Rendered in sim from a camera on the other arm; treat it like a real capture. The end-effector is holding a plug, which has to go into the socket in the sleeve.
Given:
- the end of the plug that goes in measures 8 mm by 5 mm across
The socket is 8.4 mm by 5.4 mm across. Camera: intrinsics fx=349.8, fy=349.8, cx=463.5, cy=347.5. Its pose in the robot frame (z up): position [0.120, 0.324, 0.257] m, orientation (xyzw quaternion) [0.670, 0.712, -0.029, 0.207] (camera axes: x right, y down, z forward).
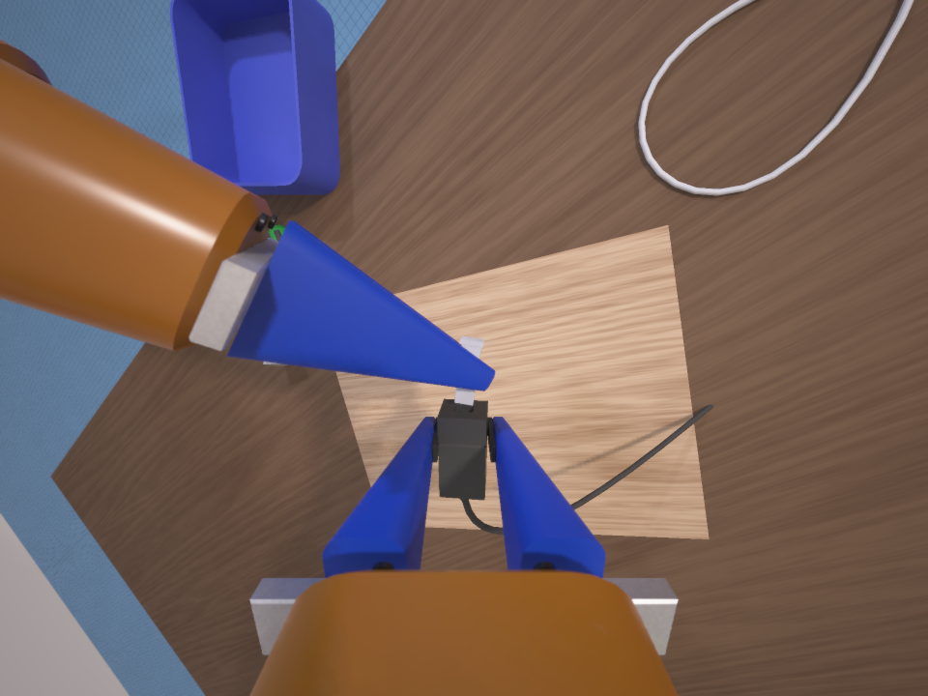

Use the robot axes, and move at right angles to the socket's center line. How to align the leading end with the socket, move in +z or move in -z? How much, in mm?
1 mm -z
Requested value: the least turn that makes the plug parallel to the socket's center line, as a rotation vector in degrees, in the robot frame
[0, 3, 7]
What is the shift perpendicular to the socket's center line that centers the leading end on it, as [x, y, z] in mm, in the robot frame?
[0.0, -0.4, -0.7]
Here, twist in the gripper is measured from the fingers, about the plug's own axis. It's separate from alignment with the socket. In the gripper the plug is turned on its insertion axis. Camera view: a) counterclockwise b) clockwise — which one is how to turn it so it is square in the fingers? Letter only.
a
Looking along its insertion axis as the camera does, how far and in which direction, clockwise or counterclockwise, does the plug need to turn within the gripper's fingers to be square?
It needs to turn 30° counterclockwise in the fingers.
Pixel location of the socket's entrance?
x=463, y=408
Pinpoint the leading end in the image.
x=464, y=402
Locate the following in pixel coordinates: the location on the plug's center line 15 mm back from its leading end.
x=468, y=369
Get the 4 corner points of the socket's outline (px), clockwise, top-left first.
x=455, y=405, x=473, y=406, x=472, y=412, x=453, y=411
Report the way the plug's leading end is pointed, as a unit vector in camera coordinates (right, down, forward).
[-0.12, 0.95, 0.29]
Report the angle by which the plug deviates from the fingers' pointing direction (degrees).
67
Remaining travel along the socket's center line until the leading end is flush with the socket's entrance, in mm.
4 mm
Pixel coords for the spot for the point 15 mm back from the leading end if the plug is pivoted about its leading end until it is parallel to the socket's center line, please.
x=464, y=369
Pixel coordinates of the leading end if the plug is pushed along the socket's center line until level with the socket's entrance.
x=464, y=409
